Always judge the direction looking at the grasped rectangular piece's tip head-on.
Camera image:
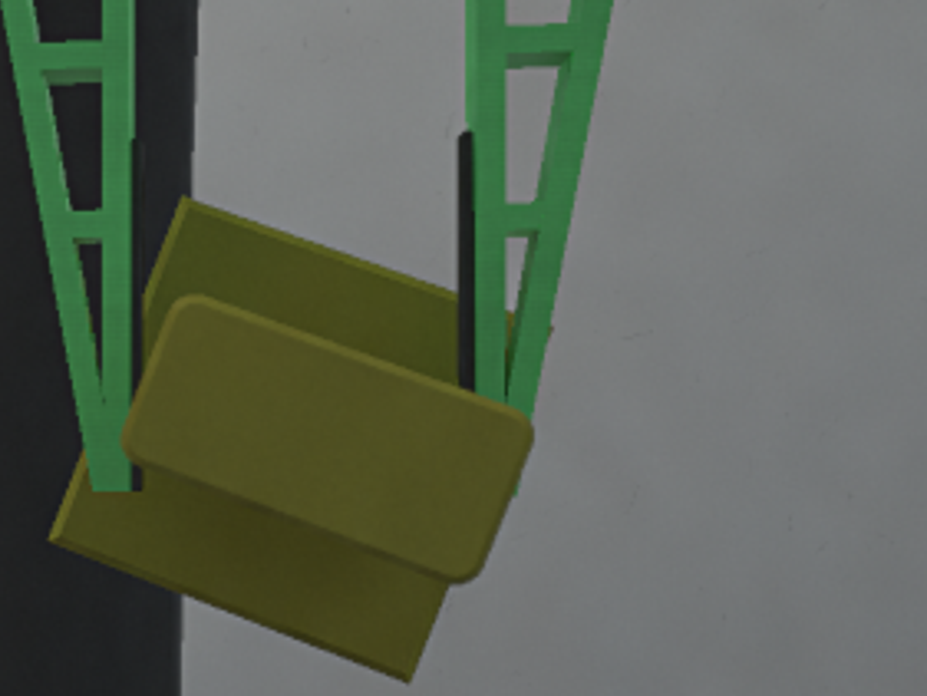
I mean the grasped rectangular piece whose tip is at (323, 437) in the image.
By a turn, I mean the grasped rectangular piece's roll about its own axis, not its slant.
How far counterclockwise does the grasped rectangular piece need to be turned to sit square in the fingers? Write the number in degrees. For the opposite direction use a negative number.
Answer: 21

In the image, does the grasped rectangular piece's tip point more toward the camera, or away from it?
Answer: Toward
